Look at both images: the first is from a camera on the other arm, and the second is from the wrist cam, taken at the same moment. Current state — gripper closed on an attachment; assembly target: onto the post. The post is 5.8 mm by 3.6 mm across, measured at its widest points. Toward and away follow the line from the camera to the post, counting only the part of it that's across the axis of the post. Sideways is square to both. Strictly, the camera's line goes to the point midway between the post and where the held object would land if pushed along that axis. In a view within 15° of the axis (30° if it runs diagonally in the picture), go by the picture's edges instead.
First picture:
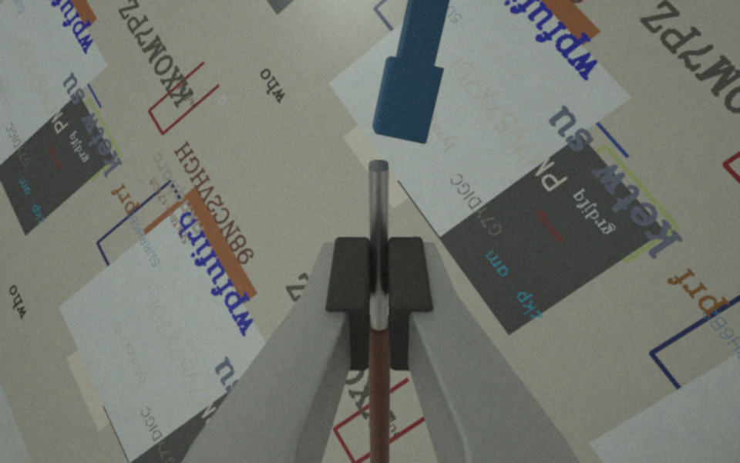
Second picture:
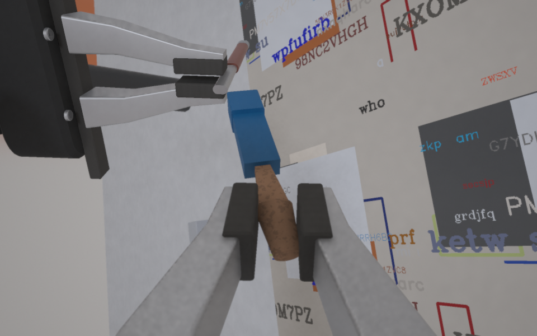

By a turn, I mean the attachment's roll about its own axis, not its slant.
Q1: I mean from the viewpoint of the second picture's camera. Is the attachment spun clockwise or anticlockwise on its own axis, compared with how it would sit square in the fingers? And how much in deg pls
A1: Clockwise, 2°
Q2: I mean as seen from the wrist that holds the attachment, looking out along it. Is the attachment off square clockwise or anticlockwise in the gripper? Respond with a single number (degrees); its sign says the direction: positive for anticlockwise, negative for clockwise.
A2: -2
